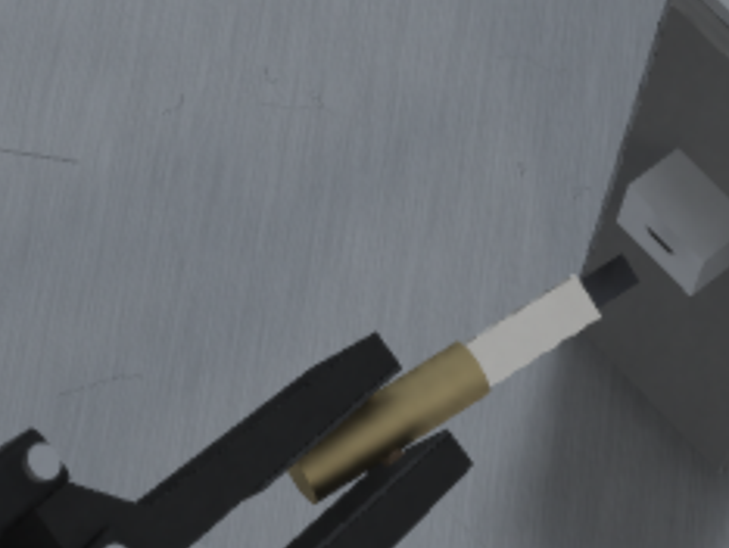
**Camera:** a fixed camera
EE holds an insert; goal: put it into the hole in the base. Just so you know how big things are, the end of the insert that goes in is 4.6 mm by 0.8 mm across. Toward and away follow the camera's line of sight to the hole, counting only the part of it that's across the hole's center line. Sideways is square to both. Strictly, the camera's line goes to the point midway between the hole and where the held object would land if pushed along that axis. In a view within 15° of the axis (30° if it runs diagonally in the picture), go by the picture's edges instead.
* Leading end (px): (630, 267)
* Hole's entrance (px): (659, 241)
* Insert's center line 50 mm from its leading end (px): (335, 454)
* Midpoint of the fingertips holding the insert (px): (391, 415)
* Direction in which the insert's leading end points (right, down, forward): [0.84, -0.47, 0.28]
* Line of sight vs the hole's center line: 66 deg
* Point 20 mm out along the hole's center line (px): (551, 323)
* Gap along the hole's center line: 4 mm
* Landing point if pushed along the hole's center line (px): (649, 252)

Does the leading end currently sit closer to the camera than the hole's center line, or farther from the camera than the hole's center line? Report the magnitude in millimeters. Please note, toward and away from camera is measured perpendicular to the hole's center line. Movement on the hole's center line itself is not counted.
Farther, 5 mm

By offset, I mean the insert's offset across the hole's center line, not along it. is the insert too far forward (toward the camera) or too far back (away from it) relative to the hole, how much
too far back, 5 mm

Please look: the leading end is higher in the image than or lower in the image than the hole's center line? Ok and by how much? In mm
0 mm

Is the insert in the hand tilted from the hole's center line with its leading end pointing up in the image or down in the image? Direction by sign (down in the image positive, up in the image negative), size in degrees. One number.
5

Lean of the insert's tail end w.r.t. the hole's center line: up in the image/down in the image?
Up

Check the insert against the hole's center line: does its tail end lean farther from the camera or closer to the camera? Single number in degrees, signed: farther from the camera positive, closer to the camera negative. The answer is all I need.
1

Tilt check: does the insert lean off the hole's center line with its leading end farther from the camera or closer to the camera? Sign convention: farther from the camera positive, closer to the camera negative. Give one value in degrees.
-1

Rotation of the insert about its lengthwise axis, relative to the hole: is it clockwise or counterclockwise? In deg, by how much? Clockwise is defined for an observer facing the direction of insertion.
Hard to tell from this view: somewhere between 39 deg clockwise and 4 deg counterclockwise. A closer look or another angle would help.
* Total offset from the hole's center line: 5 mm
